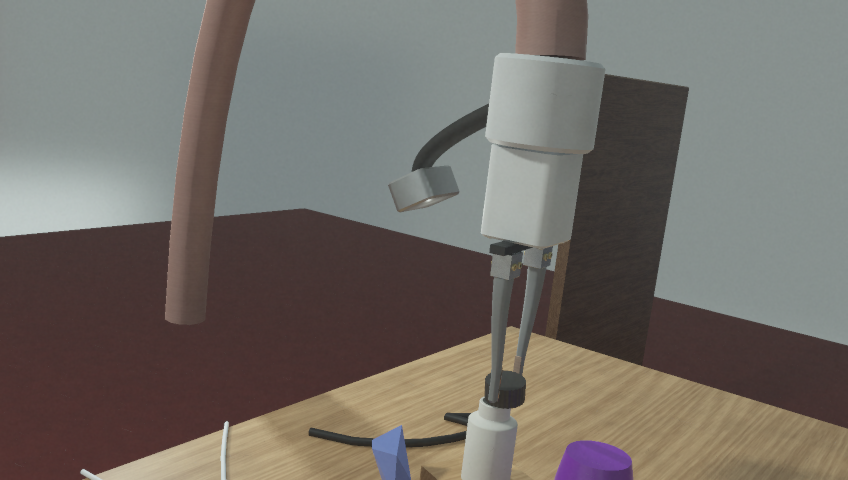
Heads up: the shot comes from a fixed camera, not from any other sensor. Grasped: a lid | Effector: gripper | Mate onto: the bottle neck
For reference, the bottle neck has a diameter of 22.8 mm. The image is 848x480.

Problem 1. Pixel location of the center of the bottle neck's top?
(495, 401)
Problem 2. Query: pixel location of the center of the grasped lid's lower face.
(504, 398)
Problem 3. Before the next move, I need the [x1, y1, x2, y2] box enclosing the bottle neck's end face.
[480, 395, 510, 408]
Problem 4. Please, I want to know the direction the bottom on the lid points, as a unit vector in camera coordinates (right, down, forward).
[-0.02, 0.94, 0.34]
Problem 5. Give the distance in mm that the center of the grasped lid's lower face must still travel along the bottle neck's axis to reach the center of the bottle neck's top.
4.8 mm
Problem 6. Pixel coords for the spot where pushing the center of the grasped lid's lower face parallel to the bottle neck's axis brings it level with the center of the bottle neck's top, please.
(503, 404)
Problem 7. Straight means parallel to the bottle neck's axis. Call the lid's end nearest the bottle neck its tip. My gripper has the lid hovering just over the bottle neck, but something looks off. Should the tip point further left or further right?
Further left.
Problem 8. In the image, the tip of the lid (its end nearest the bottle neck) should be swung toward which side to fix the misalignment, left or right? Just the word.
left
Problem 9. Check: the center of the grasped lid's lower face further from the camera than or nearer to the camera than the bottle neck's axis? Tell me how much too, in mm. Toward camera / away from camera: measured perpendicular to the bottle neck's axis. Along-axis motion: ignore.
2.7 mm nearer
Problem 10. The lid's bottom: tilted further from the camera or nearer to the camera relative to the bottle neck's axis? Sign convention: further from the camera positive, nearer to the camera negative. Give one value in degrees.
9.0
